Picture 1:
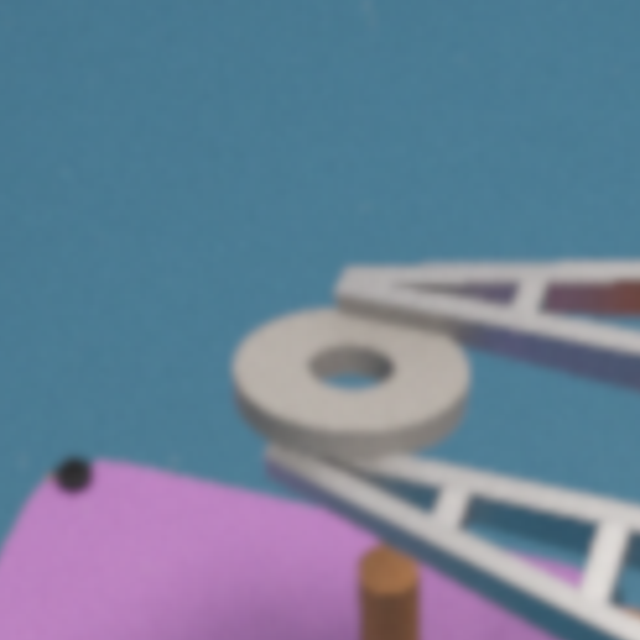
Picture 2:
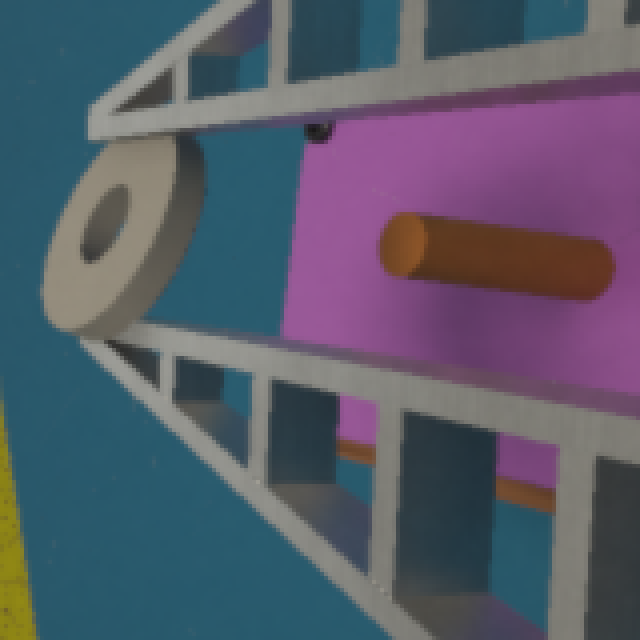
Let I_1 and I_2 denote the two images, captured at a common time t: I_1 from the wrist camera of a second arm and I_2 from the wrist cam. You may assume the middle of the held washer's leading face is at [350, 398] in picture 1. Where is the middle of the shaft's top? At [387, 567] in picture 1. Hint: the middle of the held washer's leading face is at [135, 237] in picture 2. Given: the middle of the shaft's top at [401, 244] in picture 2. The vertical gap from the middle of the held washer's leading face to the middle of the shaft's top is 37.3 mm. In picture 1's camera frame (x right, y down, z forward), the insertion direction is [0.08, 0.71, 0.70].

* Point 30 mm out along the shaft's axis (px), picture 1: [381, 421]
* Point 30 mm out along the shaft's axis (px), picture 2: [201, 216]
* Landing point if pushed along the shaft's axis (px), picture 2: [383, 270]
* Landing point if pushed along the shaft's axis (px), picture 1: [360, 583]
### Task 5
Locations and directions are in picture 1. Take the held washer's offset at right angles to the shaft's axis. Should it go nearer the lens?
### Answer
No
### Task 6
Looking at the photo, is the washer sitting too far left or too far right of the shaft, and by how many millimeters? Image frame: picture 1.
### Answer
Too far left, 3.8 mm
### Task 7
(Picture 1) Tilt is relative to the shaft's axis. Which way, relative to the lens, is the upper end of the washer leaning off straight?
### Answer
Away from the lens
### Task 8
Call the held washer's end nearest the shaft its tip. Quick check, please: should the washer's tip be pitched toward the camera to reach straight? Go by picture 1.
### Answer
No
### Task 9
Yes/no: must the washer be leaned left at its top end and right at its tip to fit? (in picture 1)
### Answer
yes
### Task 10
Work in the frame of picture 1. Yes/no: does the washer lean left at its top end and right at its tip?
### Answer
no
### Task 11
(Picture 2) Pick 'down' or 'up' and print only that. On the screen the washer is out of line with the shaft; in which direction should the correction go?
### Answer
up
